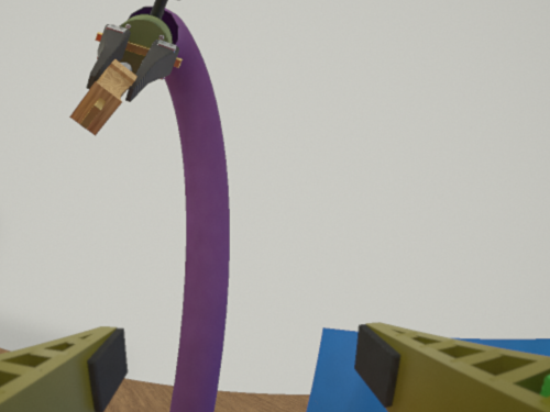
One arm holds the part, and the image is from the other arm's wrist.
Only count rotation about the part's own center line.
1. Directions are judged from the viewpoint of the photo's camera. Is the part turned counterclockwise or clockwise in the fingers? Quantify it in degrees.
21° clockwise
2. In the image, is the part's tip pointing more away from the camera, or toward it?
toward
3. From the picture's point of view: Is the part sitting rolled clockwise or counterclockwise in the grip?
clockwise
